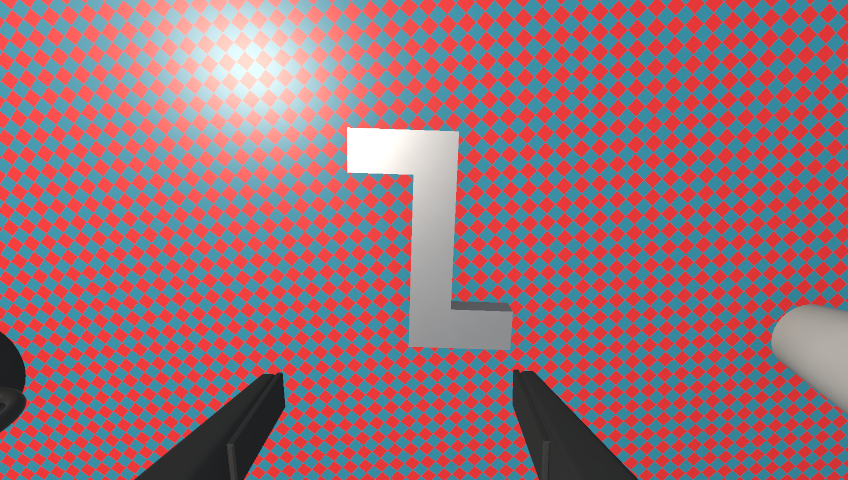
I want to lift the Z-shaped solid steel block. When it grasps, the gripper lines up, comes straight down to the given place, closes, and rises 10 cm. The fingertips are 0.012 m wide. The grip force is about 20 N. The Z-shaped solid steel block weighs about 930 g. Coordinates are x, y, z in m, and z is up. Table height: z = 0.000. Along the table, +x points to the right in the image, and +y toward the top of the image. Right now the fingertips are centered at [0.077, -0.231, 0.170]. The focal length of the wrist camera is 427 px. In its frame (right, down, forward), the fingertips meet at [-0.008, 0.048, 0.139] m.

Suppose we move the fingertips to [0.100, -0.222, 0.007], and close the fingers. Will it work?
Yes.

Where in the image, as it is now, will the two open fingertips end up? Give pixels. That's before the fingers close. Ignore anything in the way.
[393, 254] and [500, 253]

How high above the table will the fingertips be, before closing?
0.007 m
